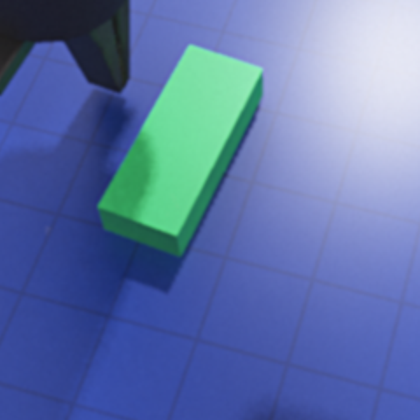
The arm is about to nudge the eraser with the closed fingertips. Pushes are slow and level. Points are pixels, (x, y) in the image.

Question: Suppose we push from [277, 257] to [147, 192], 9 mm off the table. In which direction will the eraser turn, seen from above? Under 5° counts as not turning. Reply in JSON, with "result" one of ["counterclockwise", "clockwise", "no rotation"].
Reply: {"result": "clockwise"}
